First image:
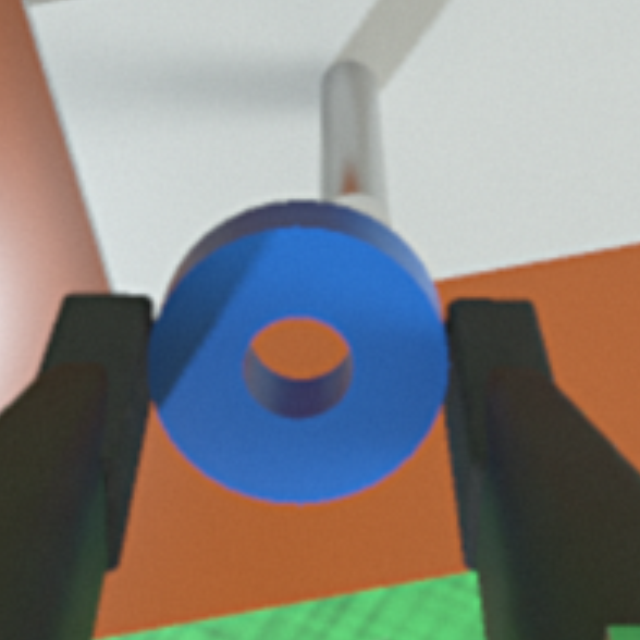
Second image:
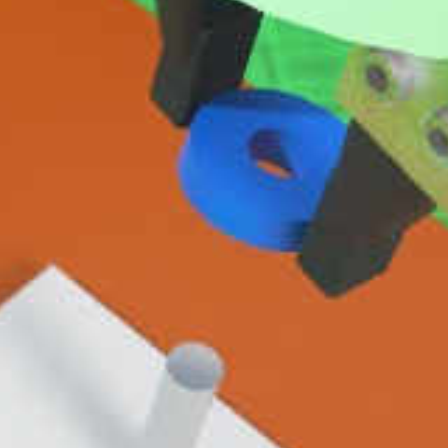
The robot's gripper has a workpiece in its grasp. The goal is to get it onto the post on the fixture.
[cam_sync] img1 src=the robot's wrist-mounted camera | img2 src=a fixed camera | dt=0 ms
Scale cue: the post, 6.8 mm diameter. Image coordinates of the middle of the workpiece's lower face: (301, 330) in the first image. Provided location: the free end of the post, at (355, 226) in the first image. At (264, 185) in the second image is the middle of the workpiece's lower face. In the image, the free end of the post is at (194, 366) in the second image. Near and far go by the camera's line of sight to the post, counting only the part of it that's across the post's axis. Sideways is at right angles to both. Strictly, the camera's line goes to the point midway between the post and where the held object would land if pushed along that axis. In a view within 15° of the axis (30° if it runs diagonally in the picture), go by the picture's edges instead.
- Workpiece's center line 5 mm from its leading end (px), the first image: (298, 367)
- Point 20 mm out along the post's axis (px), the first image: (360, 365)
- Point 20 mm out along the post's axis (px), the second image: (229, 270)
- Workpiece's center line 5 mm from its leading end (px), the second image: (279, 154)
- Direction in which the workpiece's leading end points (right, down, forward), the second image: [-0.14, 0.65, 0.75]
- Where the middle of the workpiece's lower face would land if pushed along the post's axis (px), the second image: (218, 313)
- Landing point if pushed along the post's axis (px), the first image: (307, 156)

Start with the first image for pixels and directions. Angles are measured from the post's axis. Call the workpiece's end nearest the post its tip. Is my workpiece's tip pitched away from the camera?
Yes.

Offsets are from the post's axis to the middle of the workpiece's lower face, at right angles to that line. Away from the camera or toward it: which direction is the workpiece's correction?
Away from the camera.

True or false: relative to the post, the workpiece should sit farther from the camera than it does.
True

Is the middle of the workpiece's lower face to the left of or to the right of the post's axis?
Left

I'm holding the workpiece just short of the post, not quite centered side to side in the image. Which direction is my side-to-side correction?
Rightward.

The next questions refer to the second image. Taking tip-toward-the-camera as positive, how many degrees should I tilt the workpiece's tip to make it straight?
-7.8 degrees
